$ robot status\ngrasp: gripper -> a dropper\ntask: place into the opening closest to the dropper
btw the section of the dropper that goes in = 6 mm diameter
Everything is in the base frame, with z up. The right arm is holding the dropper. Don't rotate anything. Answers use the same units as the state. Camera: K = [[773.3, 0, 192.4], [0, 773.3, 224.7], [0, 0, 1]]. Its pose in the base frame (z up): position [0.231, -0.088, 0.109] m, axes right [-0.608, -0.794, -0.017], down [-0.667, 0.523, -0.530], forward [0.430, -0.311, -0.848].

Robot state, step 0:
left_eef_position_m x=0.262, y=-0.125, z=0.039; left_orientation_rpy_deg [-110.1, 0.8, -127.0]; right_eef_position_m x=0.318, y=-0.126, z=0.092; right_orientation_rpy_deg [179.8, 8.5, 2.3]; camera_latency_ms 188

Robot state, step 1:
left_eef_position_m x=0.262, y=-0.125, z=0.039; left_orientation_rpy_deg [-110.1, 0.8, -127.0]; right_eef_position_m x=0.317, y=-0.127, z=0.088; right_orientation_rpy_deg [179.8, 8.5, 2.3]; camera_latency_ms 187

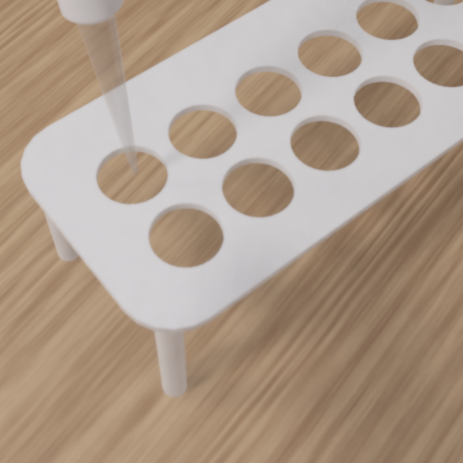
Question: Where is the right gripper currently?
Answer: x=0.317, y=-0.127, z=0.088

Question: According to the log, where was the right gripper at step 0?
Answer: x=0.318, y=-0.126, z=0.092

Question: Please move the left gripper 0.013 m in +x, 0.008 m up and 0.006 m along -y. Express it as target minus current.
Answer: x=0.013, y=-0.006, z=0.008

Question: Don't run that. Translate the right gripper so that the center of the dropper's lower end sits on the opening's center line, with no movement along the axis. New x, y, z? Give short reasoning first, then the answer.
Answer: Now at x=0.317, y=-0.127, z=0.088
Move by x=0.002, y=0.000, z=0.000
x: 0.317 + 0.002 = 0.319
y: -0.127 + 0.000 = -0.127
z: 0.088 + 0.000 = 0.088
So: x=0.319, y=-0.127, z=0.088
